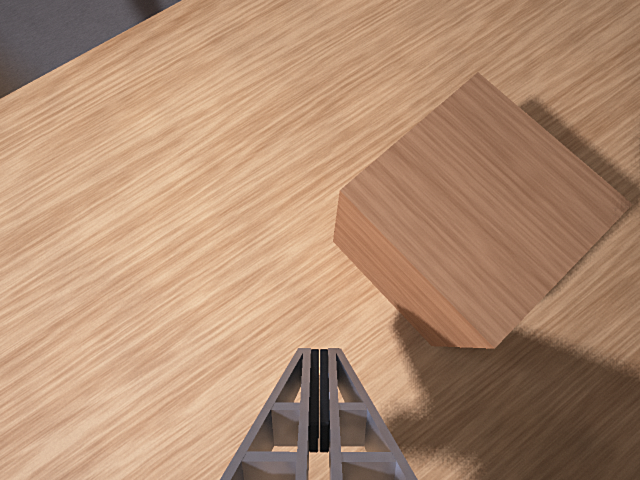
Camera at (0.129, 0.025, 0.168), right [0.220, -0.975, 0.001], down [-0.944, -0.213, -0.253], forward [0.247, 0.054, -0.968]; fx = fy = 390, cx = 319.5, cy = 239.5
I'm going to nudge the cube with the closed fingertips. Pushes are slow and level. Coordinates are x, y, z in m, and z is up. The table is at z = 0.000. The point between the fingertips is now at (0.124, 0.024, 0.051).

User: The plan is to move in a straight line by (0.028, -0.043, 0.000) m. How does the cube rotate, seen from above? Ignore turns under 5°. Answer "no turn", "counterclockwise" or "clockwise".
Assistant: counterclockwise

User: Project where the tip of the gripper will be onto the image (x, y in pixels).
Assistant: (480, 300)

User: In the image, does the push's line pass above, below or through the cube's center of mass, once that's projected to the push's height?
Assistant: Below it
